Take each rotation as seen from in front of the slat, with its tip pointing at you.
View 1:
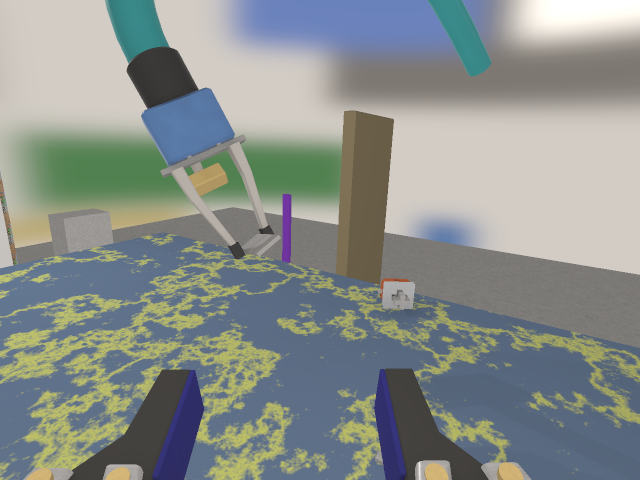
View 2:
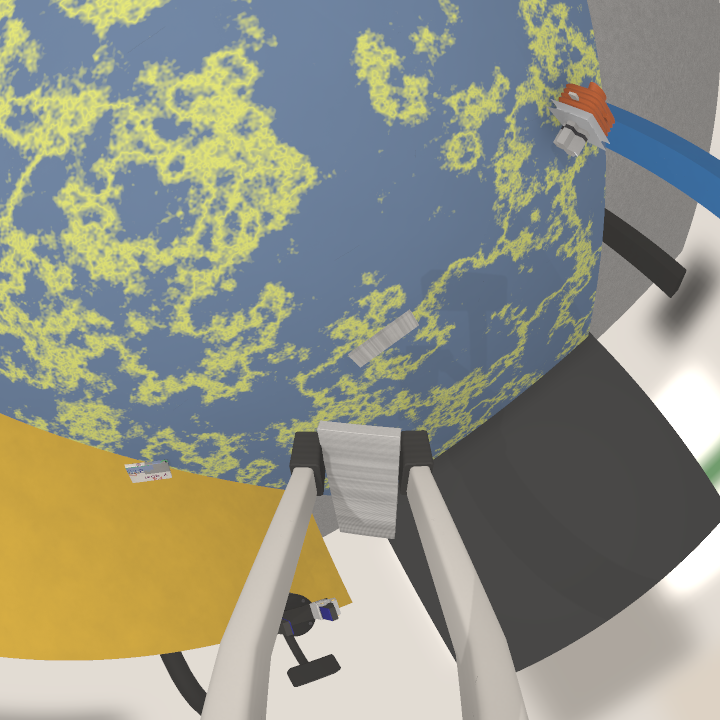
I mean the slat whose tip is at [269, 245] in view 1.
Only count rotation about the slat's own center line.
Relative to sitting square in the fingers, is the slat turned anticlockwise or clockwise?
Anticlockwise
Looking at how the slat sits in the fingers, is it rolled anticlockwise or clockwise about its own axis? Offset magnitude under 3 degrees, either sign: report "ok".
Anticlockwise
